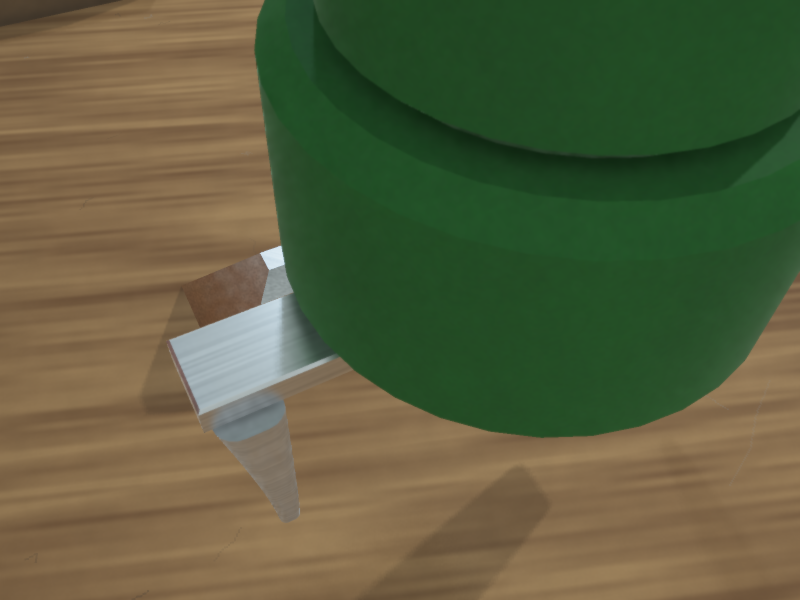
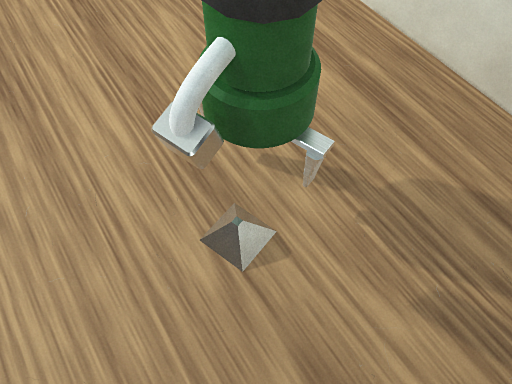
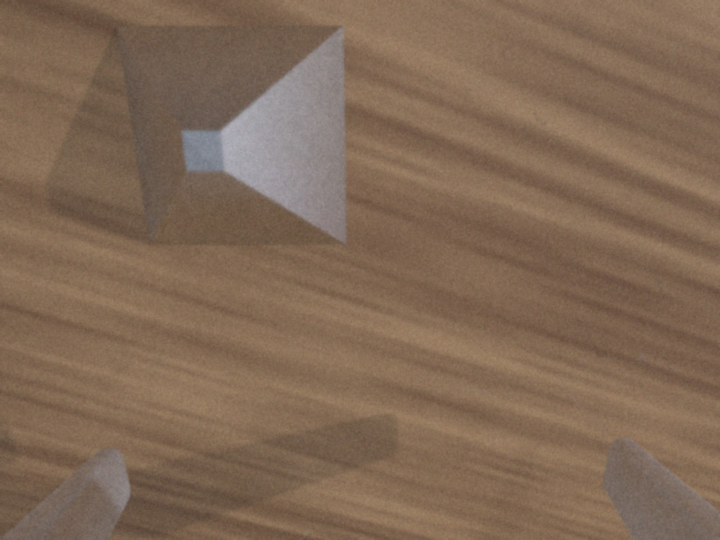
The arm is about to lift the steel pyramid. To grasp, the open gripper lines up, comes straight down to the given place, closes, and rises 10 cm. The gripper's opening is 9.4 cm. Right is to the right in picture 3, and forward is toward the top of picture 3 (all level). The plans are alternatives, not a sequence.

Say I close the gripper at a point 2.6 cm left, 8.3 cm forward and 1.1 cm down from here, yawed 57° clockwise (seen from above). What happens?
A finger catches its edge, and pushes it aside.

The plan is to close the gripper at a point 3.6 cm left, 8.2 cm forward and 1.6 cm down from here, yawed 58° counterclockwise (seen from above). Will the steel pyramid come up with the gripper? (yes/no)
no
